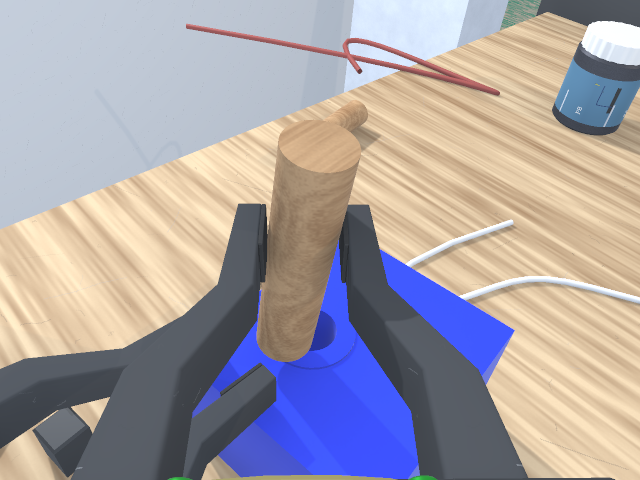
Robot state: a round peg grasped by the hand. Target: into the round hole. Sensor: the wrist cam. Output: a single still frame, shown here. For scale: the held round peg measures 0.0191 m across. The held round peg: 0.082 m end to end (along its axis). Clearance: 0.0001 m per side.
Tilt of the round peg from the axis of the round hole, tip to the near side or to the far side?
Far side

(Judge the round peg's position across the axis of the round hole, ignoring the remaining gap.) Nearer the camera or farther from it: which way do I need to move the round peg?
Farther from it.
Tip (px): (284, 336)
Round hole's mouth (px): (310, 328)
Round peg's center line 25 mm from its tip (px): (292, 293)
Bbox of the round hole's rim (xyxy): [284, 308, 336, 350]
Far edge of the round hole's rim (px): (311, 308)
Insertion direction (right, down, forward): [-0.07, 0.73, 0.68]
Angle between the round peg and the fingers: 85.3 degrees
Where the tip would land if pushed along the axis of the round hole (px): (283, 350)
